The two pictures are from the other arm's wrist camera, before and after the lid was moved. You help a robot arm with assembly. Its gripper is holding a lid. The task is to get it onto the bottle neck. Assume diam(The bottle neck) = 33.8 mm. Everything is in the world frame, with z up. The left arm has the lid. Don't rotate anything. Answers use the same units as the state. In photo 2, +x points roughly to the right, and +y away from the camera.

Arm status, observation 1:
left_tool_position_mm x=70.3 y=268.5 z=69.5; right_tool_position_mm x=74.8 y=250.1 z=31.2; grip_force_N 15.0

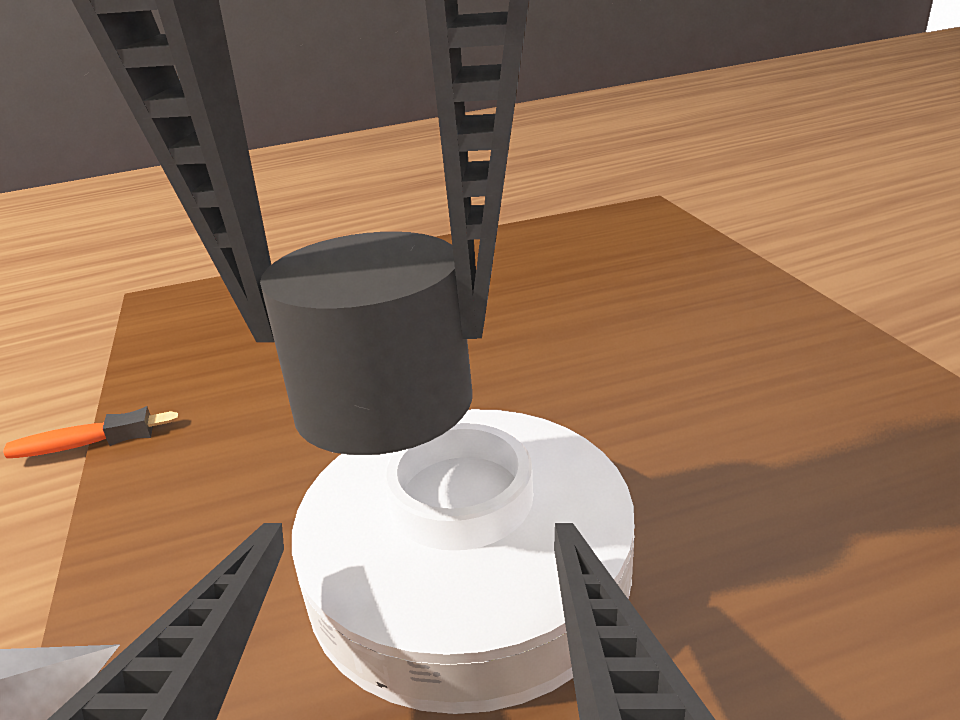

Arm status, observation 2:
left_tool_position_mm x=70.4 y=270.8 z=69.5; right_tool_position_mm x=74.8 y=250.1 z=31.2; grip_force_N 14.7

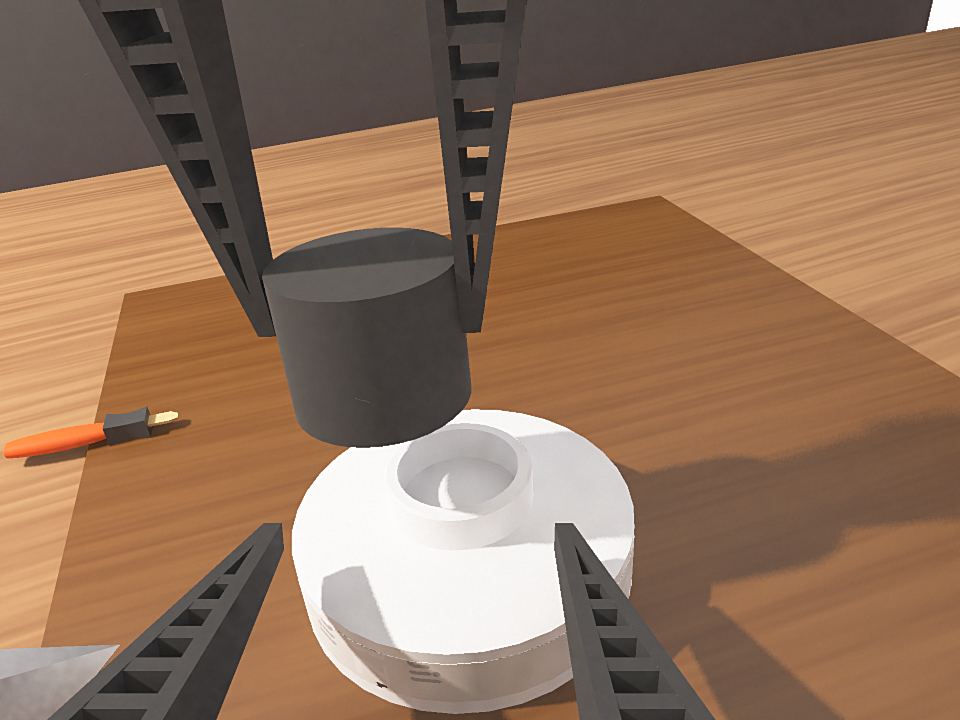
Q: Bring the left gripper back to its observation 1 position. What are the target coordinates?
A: x=70.3 y=268.5 z=69.5
